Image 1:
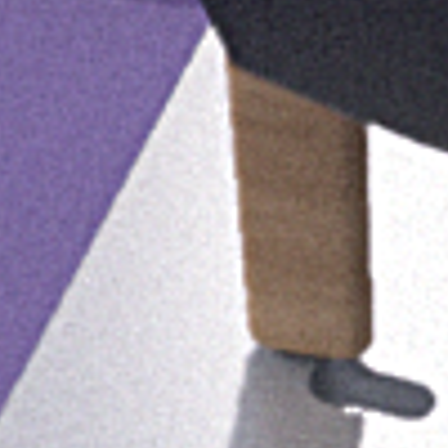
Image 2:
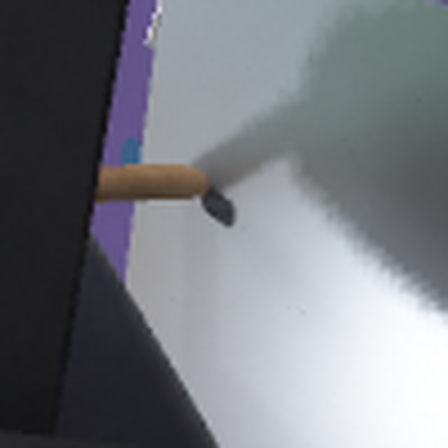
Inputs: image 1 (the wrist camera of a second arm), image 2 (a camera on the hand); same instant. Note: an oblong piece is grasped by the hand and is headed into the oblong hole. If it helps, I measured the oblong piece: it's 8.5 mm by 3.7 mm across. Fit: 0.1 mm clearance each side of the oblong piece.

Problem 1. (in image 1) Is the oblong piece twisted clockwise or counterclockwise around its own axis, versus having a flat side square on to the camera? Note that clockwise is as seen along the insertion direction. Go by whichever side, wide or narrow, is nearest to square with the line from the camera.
clockwise

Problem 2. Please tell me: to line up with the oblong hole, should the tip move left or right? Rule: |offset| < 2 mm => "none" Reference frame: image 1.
right

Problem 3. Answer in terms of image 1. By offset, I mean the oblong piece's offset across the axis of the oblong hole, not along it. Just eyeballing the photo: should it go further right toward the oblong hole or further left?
It should go further right.

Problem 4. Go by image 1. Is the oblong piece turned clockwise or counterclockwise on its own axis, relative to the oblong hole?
counterclockwise

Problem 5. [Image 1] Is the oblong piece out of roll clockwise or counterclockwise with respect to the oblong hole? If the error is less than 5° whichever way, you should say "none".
counterclockwise

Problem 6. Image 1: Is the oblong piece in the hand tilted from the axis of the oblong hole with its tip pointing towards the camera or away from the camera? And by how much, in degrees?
0°

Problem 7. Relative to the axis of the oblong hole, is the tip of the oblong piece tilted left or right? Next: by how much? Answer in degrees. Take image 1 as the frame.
1° right

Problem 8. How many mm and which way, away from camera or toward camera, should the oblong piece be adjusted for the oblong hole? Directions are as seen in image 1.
3.7 mm toward the camera.
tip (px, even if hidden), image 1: (312, 337)
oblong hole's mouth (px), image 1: (373, 391)
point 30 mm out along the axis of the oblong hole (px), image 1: (366, 36)
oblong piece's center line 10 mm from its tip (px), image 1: (305, 227)
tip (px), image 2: (194, 180)
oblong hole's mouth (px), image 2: (218, 206)
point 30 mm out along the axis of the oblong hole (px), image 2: (17, 219)
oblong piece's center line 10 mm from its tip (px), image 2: (130, 182)
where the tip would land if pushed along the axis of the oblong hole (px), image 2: (201, 179)
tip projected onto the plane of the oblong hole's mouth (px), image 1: (312, 349)

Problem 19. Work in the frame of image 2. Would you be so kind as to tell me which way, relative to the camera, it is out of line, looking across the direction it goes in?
Away from the camera

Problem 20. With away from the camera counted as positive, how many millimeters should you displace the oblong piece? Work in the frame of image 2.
-3.7 mm
